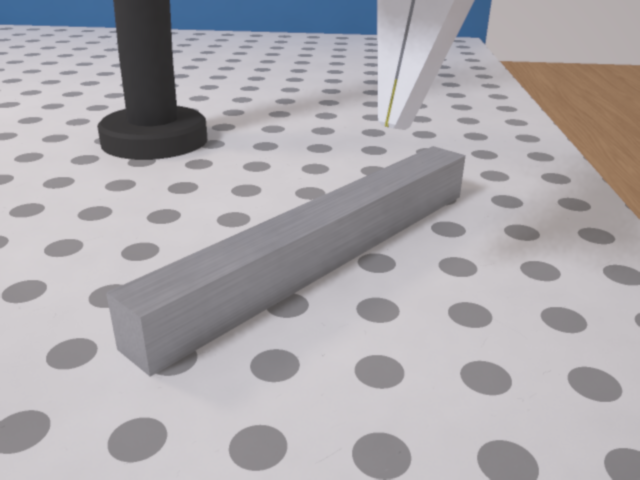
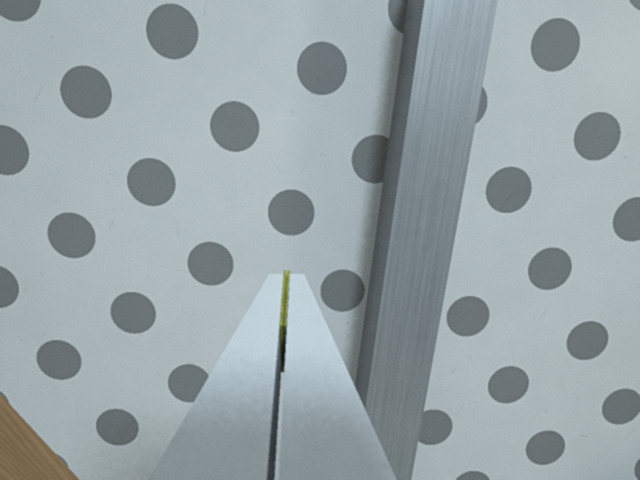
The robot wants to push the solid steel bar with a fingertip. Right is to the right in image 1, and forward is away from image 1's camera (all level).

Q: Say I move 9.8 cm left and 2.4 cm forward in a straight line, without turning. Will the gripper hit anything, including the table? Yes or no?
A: No
